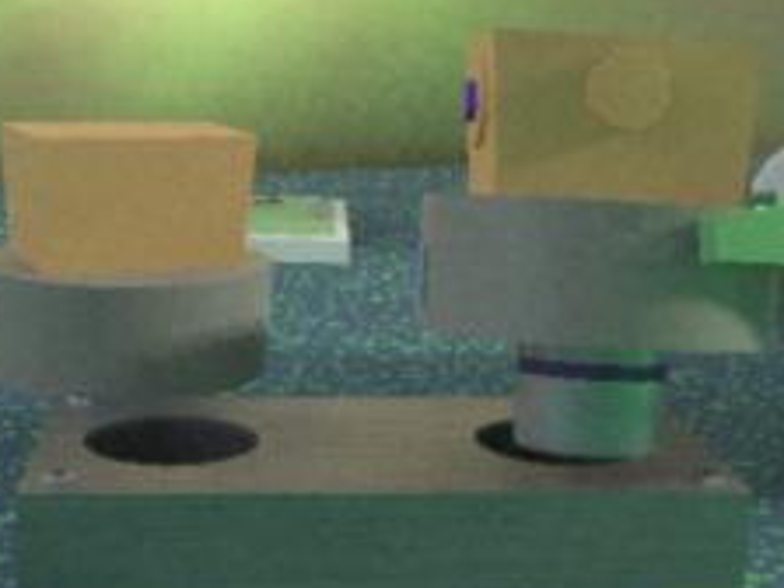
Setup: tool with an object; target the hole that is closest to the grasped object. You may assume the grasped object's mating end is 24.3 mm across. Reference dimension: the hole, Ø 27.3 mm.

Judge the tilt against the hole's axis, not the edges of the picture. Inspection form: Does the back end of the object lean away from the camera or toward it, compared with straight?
The back end leans 9° away from the camera.
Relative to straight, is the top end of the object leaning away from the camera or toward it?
It leans 9 degrees away from the camera.
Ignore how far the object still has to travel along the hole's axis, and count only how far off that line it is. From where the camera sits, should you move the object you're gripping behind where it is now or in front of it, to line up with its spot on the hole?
Behind
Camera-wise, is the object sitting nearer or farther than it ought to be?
nearer
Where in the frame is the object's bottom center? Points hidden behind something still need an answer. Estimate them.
(587, 446)
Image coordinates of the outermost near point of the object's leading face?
(587, 455)
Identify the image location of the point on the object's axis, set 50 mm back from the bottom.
(603, 141)
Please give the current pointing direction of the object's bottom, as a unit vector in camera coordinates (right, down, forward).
[-0.05, 1.00, -0.03]
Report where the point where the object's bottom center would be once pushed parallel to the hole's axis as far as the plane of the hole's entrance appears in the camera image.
(586, 472)
